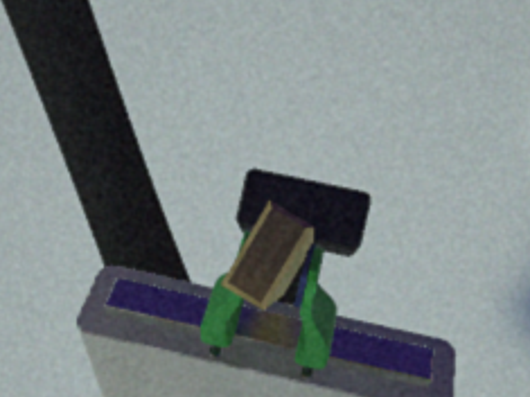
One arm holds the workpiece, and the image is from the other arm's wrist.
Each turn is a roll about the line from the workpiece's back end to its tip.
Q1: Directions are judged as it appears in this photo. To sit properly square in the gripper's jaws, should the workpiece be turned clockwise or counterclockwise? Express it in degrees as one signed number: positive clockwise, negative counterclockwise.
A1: -18
